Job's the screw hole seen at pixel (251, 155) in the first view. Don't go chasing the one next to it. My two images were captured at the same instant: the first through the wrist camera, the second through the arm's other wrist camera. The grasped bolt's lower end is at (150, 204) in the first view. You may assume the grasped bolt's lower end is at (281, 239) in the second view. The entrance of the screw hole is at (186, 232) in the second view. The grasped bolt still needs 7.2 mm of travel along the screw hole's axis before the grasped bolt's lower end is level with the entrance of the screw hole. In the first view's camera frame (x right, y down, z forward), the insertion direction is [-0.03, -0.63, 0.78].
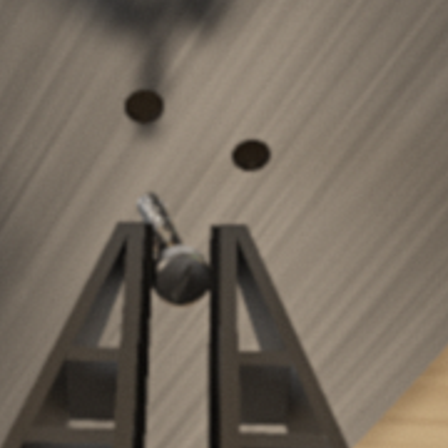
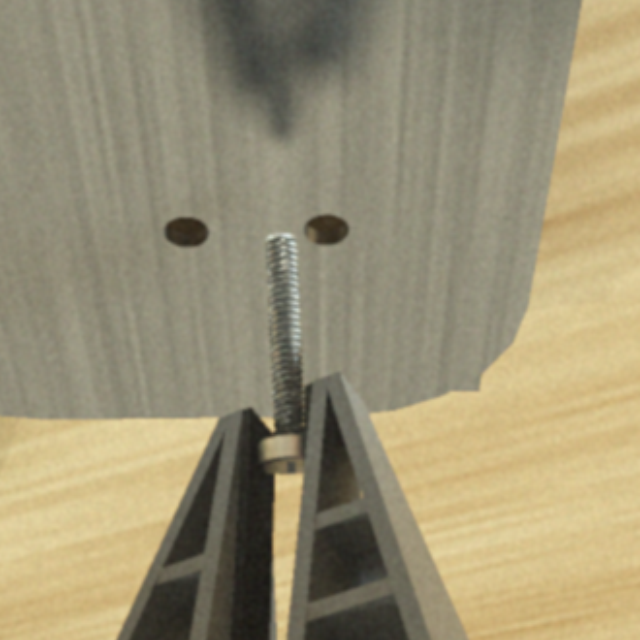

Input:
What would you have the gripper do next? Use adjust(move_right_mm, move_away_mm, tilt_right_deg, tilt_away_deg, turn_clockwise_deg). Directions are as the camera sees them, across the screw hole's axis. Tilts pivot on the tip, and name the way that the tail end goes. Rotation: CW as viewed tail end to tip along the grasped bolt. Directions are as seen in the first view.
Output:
adjust(11.7, -0.2, -8, 16, 0)

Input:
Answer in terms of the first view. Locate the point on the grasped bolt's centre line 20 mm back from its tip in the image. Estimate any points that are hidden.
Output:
(179, 274)

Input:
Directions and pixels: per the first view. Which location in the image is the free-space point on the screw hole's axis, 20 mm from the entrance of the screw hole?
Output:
(267, 267)

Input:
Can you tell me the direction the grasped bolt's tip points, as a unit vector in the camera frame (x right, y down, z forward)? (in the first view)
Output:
[-0.15, -0.37, 0.92]

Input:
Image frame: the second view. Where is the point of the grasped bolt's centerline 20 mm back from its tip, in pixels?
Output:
(290, 447)

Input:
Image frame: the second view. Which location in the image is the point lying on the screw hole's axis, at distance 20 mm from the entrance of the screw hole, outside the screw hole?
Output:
(178, 395)

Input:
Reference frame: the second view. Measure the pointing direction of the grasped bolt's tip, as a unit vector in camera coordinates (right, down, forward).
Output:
[-0.04, -0.96, 0.29]

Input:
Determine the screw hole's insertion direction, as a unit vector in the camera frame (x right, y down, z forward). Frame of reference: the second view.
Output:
[0.01, -0.82, 0.57]

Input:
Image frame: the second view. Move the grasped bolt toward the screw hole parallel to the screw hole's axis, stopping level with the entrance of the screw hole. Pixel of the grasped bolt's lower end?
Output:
(281, 182)

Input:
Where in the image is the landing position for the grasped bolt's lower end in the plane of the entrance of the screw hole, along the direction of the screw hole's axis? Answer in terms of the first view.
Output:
(148, 166)
